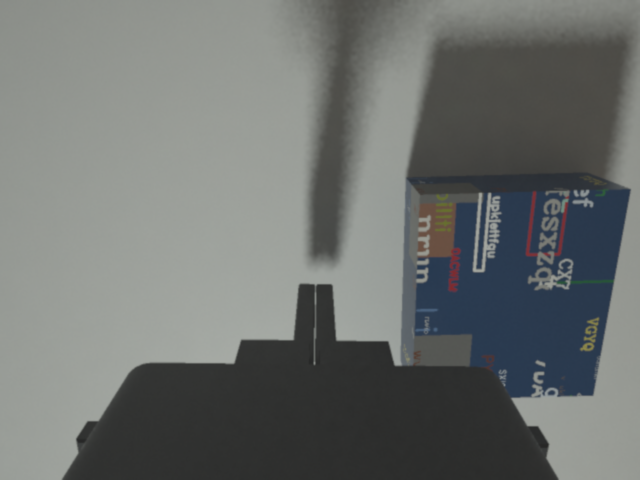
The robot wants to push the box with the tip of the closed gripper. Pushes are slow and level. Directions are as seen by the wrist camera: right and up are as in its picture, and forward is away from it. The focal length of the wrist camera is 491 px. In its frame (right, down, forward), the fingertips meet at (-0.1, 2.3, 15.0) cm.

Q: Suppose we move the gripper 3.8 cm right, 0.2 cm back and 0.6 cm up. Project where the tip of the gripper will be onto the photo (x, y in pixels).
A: (441, 298)

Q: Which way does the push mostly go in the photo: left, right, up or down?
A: right

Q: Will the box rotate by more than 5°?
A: No.

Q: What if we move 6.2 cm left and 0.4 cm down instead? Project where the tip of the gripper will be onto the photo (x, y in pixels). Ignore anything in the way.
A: (112, 327)
